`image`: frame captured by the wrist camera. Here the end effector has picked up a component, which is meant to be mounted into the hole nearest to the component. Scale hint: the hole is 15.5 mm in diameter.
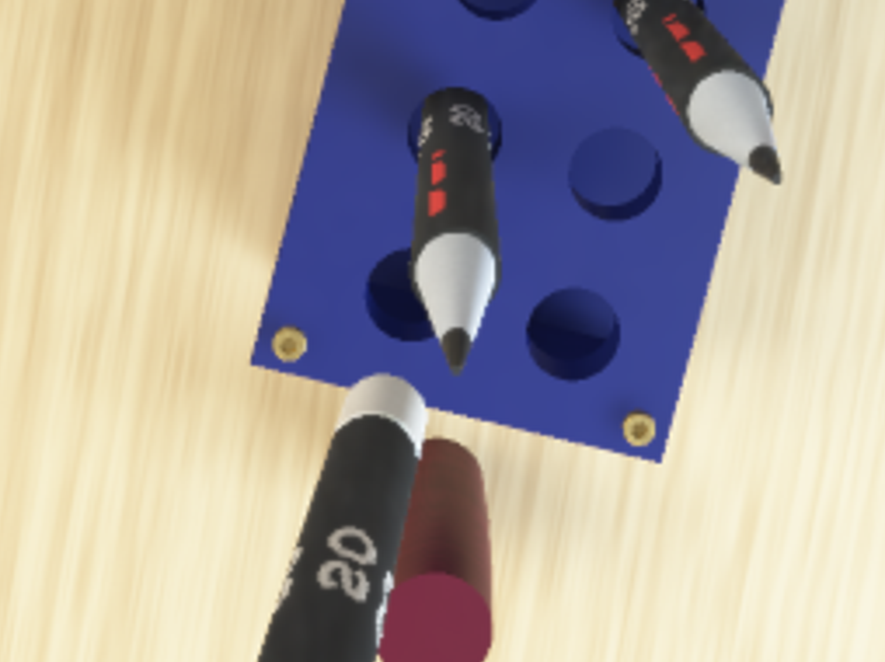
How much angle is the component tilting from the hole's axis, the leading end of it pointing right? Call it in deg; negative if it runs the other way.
5

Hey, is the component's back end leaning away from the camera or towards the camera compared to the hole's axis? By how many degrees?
Away, 1 degree

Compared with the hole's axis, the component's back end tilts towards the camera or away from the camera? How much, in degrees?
Away, 1 degree

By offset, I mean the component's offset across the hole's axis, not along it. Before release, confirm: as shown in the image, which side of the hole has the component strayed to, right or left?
Left

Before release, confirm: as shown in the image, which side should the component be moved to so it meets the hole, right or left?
Right
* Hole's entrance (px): (412, 294)
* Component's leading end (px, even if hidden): (385, 412)
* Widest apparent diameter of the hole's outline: 96 px
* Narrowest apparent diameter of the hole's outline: 93 px
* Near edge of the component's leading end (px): (388, 378)
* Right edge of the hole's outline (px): (459, 298)
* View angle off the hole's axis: 23 degrees
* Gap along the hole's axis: 39.9 mm
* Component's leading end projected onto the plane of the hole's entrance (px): (397, 286)
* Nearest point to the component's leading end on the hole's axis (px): (403, 423)
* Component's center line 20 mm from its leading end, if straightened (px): (376, 500)
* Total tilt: 5 degrees
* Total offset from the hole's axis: 2.8 mm
